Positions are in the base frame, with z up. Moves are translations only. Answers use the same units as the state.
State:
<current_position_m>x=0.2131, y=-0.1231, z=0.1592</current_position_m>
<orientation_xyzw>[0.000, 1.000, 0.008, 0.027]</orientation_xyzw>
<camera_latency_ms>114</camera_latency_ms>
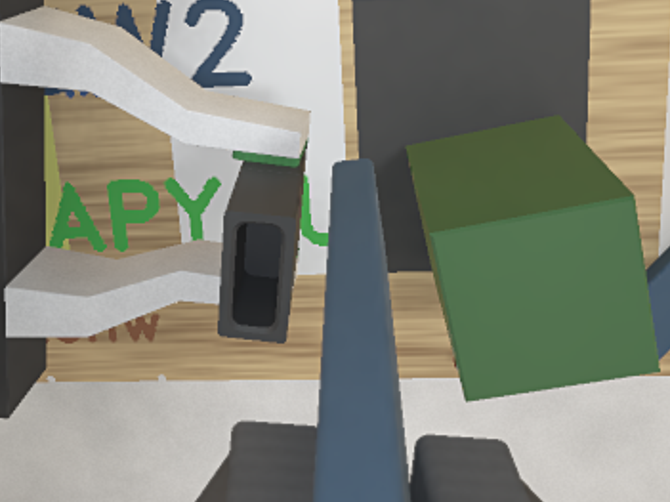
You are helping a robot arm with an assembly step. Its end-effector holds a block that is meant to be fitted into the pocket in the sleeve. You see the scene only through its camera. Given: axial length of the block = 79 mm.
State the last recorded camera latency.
114 ms
